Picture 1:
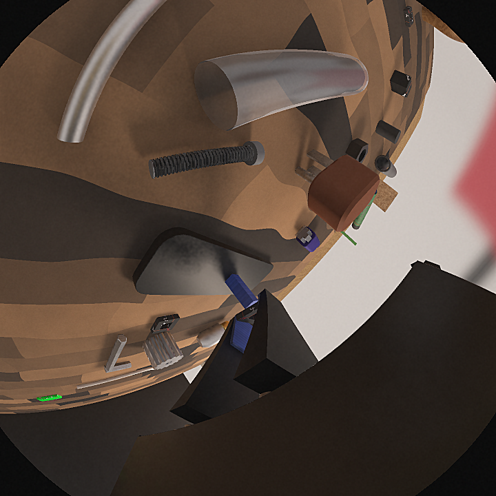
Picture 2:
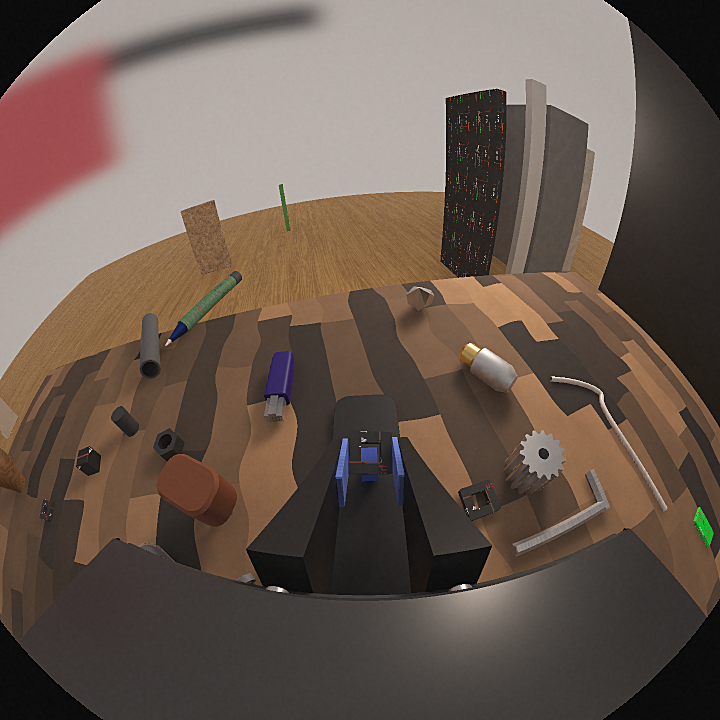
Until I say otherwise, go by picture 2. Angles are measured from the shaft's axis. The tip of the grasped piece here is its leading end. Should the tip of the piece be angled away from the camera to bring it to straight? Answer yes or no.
no
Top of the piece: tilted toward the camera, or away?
Toward
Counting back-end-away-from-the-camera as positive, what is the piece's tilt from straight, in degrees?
-18 degrees
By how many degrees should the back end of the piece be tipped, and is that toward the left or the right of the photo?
10°, toward the left.
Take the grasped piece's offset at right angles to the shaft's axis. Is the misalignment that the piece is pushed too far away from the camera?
No
